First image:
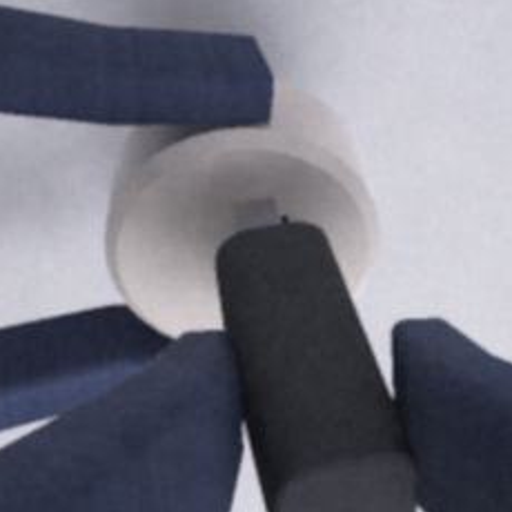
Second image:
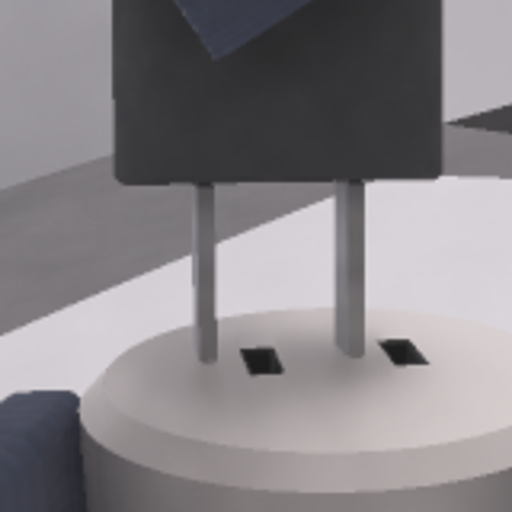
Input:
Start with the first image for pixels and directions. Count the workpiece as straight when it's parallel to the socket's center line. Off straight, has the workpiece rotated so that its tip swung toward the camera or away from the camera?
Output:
Toward the camera

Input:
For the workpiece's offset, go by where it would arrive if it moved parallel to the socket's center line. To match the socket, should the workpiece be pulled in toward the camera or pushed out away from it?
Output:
Pushed out

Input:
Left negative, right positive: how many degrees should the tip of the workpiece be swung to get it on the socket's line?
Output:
7.7°

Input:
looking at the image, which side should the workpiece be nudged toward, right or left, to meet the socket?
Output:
right

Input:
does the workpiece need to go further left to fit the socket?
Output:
no

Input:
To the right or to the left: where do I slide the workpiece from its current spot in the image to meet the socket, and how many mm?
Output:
To the right, 1.2 mm
